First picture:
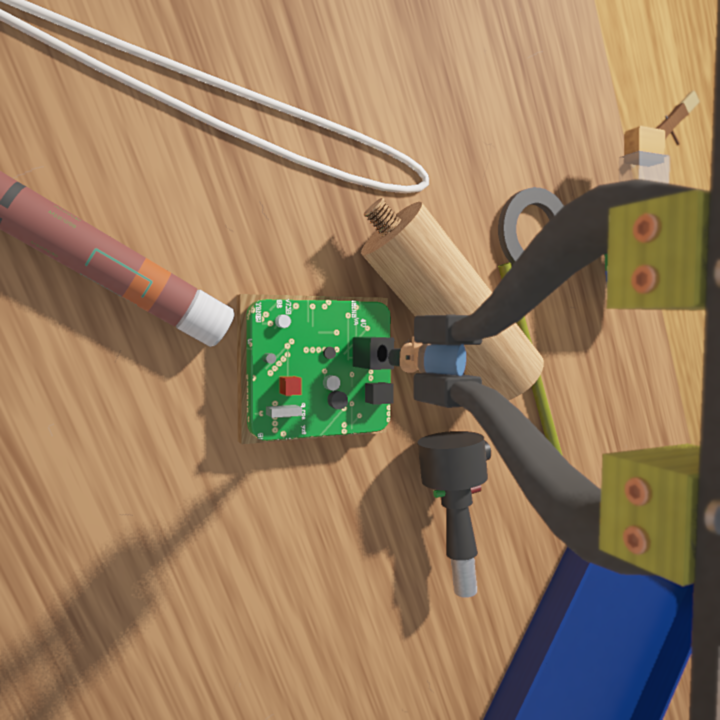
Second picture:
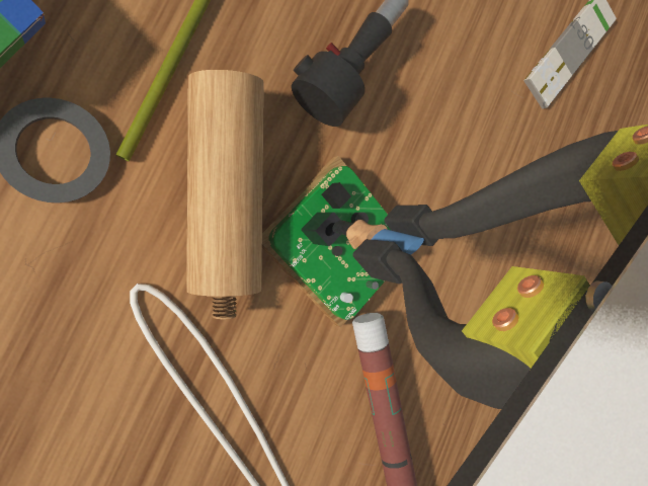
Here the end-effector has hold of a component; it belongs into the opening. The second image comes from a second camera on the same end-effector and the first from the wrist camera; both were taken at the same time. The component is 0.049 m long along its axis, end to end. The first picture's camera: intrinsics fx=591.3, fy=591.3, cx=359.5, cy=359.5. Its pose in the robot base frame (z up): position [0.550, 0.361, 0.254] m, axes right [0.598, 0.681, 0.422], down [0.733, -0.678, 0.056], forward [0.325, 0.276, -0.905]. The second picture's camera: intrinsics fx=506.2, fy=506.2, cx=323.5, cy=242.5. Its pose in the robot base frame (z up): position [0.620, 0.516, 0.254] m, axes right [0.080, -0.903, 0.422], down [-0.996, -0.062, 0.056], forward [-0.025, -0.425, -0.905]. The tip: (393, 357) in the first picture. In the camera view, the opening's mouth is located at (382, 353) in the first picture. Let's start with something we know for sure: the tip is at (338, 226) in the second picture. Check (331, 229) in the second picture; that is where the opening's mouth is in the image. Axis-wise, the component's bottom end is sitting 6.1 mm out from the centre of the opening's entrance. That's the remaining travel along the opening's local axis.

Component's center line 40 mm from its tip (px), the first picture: (445, 359)
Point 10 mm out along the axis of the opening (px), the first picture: (395, 355)
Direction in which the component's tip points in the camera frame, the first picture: [-0.32, -0.02, 0.95]
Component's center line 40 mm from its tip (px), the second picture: (397, 242)
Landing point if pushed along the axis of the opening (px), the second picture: (331, 225)
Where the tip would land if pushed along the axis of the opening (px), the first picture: (385, 356)
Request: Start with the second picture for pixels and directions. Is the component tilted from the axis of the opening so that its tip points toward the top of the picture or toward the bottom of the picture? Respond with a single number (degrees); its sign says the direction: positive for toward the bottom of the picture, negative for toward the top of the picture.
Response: -6
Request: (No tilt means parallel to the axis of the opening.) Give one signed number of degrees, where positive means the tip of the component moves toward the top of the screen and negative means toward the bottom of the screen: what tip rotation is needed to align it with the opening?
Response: -6
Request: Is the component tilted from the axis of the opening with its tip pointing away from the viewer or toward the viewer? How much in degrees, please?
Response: Toward, 3 degrees
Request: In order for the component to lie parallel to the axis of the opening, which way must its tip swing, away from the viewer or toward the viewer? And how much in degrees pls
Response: Away, 3 degrees
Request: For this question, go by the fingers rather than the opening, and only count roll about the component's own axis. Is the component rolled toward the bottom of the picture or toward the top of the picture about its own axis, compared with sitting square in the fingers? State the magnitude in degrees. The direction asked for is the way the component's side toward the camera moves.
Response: Up, 5 degrees
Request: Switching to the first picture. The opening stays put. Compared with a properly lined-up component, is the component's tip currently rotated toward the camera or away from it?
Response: The tip is rotated 7° away from the camera.
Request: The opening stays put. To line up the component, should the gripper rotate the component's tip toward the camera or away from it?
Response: Rotate the tip 7° toward the camera.
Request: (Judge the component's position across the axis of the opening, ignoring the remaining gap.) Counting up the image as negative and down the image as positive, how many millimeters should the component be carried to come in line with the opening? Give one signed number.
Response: -0.8 mm
